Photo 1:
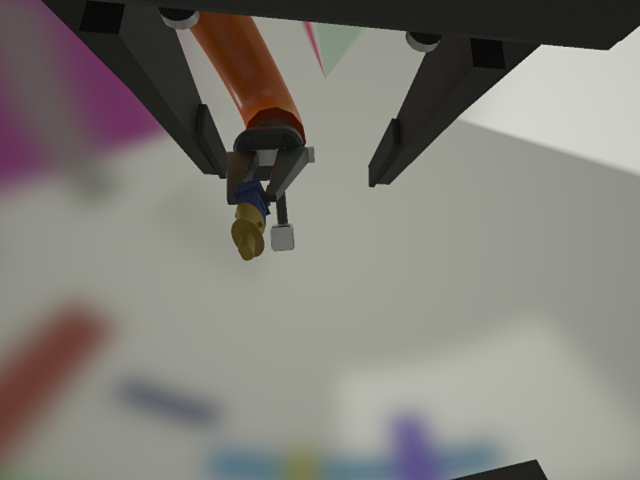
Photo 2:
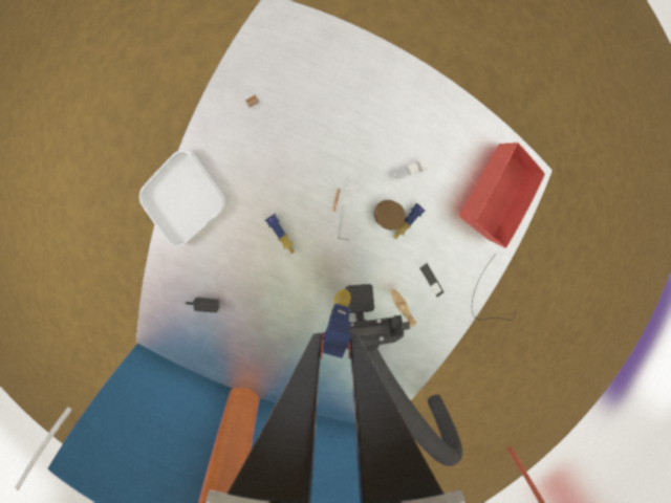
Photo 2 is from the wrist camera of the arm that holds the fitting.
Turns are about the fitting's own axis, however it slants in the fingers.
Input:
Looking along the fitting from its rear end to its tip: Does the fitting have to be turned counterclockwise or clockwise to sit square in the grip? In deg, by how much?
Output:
Counterclockwise, 16°

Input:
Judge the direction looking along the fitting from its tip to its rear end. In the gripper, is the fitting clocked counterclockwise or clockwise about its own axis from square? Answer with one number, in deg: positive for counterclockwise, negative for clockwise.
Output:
16

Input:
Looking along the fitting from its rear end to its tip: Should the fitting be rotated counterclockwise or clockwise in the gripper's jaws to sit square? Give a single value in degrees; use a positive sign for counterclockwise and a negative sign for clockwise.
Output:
16

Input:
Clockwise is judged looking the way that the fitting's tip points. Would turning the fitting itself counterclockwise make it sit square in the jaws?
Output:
Yes
